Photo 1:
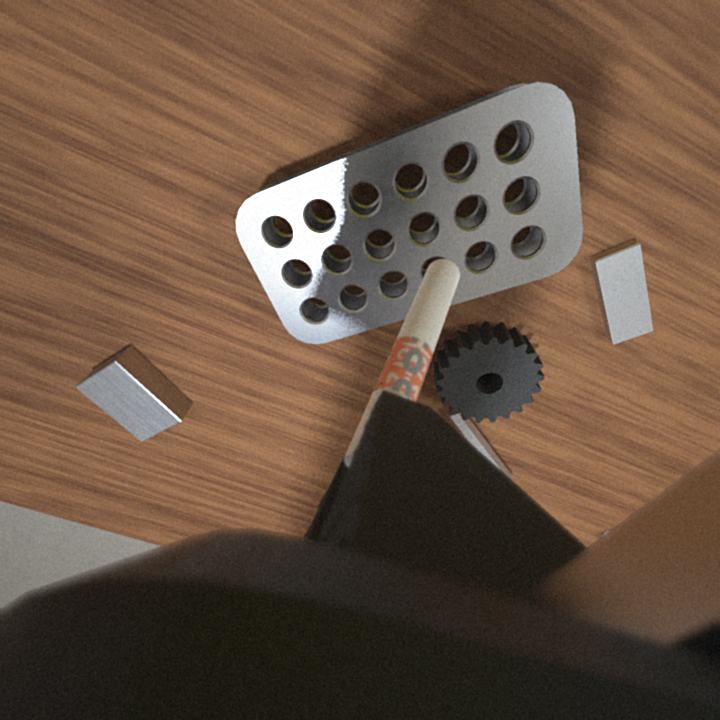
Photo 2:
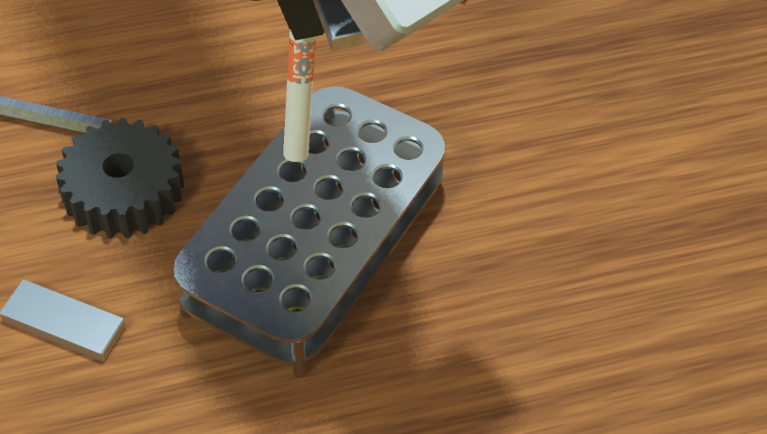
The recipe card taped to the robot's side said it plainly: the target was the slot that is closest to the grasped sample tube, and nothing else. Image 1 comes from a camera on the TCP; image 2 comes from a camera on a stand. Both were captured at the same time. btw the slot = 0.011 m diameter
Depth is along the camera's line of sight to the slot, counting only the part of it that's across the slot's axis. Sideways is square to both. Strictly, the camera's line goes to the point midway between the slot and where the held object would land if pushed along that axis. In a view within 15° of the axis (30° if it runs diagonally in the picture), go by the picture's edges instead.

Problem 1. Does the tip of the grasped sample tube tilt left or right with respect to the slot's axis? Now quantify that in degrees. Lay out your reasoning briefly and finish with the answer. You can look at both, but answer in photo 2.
Tip at (295, 156)
30 mm back along its center line: (299, 82)
If it were straight, that would be at (292, 103)
The difference has a component of 8.1 px right
At about 2.82 px/mm, that's 8.1 / 2.82 = 2.9 mm
Its tail end leans asin(2.9 / 30) = 6° that way, so its tip points left
Final answer: left, 6 degrees
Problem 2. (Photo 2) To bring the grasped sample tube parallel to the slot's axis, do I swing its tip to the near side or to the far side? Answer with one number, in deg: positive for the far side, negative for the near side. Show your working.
If it were straight, the grasped sample tube would be seen about 39° from end-on
It's seen about 63° from end-on
Its tail end leans 63 - 39 = 24° to the far side, so its tip points to the near side
Final answer: 24
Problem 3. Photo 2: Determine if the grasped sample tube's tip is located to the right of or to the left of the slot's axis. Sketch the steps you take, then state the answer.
Tip at (295, 156), slot at (305, 216)
Gap along the axis ≈ 38.1 mm
Pushed straight in, it lands at (298, 218)
Its miss has a component of 7.2 px left
Scale that way ≈ 2.56 px/mm
Offset = 7.2 / 2.56 = 2.8 mm
Final answer: left
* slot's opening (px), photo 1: (424, 229)
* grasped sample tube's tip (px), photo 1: (444, 271)
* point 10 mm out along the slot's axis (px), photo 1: (426, 237)
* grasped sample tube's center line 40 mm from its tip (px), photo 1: (402, 377)
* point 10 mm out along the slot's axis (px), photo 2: (305, 201)
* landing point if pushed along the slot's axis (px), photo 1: (431, 233)
